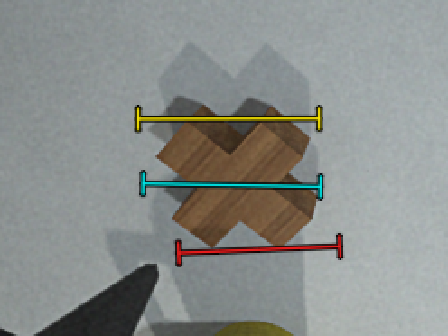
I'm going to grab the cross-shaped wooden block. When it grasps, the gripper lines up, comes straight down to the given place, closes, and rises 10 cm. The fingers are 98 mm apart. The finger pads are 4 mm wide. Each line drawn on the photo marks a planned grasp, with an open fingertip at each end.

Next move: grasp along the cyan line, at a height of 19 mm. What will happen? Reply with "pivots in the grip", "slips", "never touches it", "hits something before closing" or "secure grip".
secure grip
